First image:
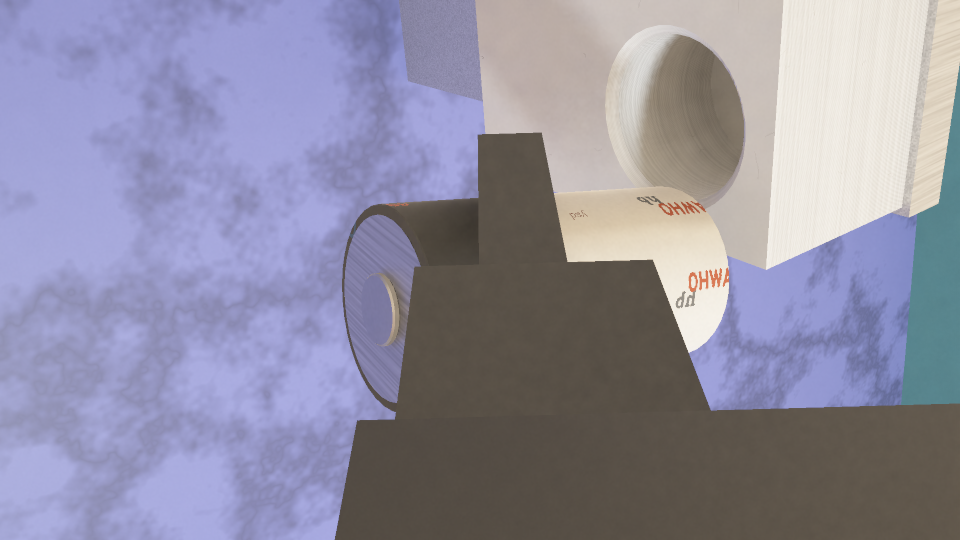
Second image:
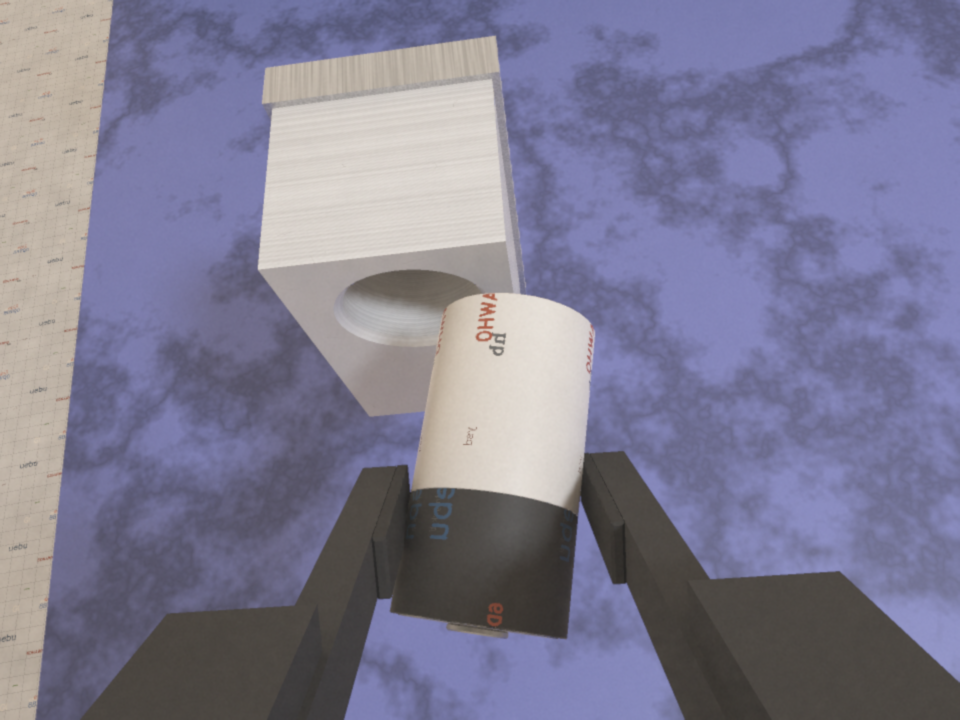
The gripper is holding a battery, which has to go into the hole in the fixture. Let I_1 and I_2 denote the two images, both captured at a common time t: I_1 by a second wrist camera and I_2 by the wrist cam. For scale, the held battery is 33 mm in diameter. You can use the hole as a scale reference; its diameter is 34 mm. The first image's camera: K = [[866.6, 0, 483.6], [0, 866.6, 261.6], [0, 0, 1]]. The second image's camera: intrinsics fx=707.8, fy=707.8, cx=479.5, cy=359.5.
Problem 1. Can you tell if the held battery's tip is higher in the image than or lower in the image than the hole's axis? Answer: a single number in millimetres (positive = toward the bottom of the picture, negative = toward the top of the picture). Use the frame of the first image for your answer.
+27.5
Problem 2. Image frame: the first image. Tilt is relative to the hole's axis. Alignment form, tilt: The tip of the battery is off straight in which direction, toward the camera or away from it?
The tip is off straight by 3° away from the camera.
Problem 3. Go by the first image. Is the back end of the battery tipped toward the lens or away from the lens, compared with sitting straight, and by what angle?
Toward the lens, 3°
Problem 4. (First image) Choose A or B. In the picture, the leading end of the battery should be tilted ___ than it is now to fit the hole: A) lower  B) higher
B
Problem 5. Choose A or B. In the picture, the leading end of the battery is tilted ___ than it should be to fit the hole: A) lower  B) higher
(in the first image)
A
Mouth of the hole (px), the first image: (669, 121)
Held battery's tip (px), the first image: (664, 271)
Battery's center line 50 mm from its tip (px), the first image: (444, 300)
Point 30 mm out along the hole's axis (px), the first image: (554, 156)
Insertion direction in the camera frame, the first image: [0.81, -0.29, 0.50]
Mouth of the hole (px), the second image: (413, 312)
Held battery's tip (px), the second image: (517, 327)
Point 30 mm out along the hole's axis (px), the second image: (415, 429)
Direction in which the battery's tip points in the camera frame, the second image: [0.14, -0.92, 0.36]
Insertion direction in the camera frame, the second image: [-0.06, -0.90, 0.42]
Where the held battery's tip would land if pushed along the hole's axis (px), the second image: (513, 275)
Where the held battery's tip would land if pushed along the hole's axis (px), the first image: (710, 251)
